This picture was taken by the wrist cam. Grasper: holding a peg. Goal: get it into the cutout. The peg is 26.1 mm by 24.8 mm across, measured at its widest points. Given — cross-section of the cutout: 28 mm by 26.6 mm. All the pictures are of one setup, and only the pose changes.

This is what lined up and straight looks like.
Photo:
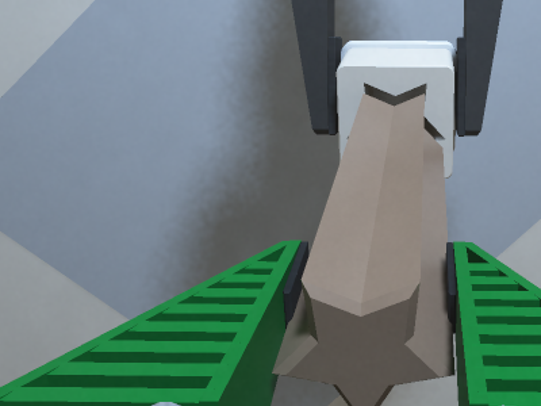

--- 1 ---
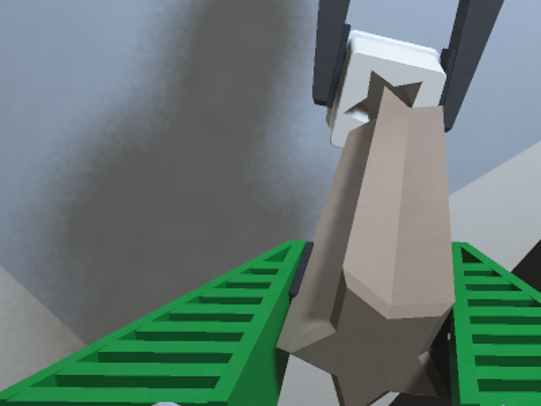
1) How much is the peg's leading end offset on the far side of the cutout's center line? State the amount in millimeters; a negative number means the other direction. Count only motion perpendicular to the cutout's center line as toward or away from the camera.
-7.3
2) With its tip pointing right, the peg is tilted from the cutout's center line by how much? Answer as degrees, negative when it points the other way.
8
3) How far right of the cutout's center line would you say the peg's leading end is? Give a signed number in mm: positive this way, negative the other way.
1.9
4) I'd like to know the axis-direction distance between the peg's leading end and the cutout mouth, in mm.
39.1 mm

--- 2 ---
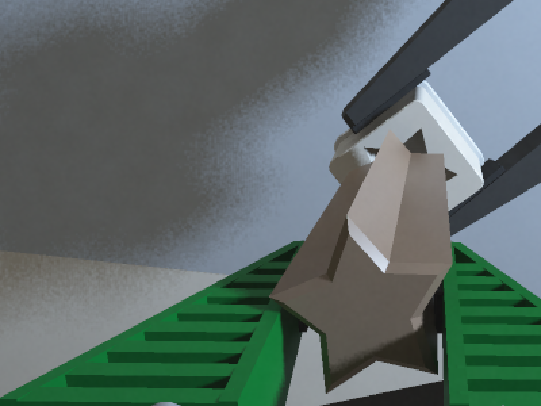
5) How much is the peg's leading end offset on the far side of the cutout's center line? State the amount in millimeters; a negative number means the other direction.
-1.8
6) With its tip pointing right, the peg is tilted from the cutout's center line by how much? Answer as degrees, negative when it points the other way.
1
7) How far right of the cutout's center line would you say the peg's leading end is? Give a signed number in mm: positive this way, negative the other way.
-1.8
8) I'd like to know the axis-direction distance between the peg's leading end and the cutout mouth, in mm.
7.0 mm

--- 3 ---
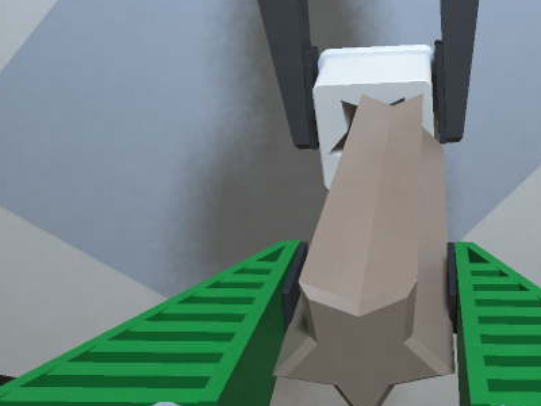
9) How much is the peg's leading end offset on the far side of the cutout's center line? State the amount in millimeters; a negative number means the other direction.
-4.6
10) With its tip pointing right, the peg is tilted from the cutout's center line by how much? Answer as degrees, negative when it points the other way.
2
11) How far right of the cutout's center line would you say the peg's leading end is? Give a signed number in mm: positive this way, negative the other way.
4.7
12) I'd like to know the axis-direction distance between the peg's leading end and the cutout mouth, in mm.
4.0 mm

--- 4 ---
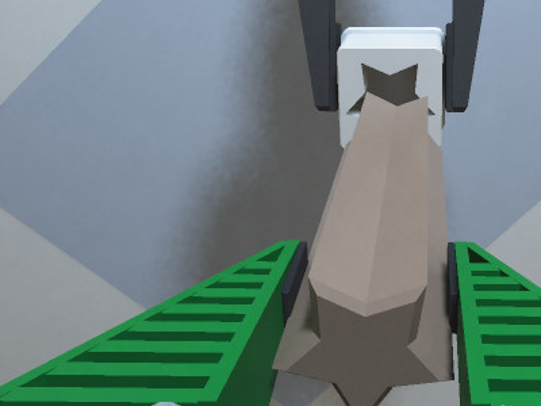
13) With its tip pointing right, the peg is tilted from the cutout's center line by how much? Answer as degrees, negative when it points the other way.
0
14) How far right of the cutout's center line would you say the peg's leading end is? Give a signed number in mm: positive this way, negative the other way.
3.0
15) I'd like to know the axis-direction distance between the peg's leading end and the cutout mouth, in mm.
27.1 mm

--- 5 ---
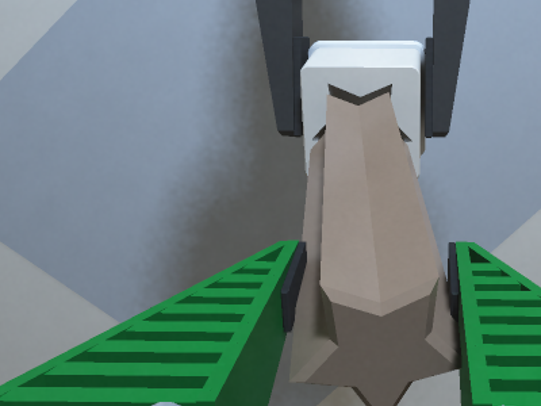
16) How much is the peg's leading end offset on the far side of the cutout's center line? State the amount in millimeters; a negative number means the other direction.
0.4
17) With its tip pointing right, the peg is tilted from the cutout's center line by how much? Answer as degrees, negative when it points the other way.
-8
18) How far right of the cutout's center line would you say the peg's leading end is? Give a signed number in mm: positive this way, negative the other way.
-0.1
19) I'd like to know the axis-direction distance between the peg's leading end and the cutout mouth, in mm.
3.8 mm

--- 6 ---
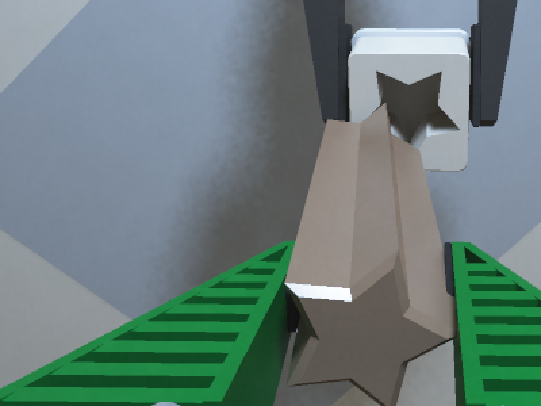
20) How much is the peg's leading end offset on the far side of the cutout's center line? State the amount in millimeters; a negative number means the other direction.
11.1
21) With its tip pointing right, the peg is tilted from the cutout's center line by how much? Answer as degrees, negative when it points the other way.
-4
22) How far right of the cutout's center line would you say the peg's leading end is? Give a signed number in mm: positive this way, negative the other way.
-9.1
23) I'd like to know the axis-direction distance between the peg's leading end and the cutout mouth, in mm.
1.3 mm
